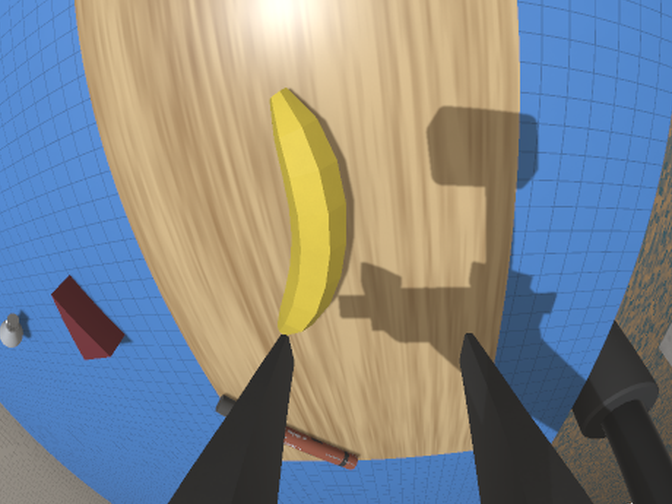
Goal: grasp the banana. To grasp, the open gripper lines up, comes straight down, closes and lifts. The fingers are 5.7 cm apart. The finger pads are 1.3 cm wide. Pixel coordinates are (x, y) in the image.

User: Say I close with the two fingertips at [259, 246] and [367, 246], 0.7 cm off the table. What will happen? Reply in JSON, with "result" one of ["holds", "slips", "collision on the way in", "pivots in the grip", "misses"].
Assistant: {"result": "holds"}
